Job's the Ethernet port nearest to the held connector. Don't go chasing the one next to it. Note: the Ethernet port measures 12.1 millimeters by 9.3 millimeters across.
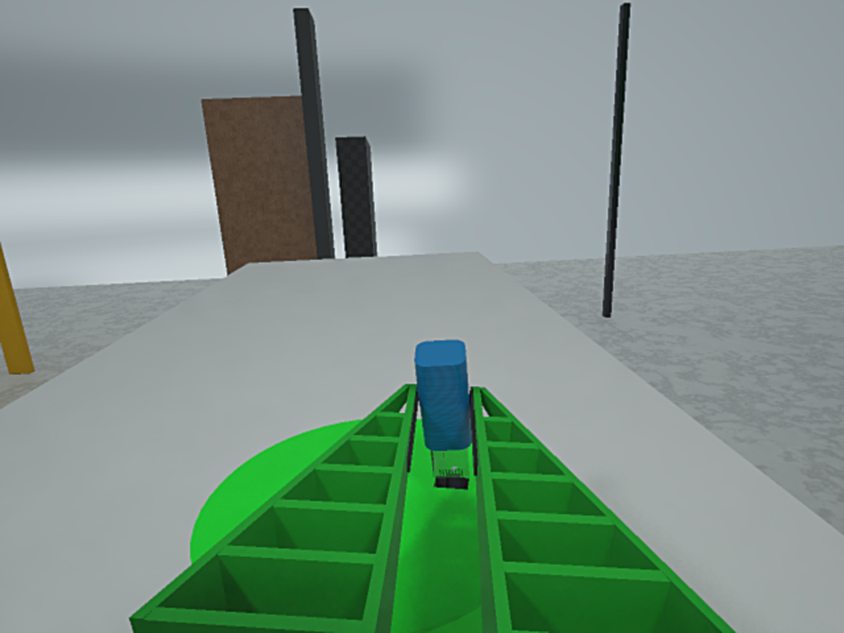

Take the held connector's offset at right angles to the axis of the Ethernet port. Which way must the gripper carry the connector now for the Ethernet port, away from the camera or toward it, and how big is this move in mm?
Away from the camera, 10 mm.

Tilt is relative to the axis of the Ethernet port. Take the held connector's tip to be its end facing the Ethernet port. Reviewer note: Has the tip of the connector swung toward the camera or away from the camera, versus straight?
The tip has swung 15° away from the camera.

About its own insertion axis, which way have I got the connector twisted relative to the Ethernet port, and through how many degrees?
Counterclockwise, through 7 degrees.

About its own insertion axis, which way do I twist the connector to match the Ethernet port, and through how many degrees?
Clockwise, through 7 degrees.

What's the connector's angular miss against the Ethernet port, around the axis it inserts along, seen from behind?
7 degrees counterclockwise

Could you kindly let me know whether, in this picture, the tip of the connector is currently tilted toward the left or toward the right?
The tip is tilted toward the right.

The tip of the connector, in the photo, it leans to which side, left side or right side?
right

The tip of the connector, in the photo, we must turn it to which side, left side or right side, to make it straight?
left
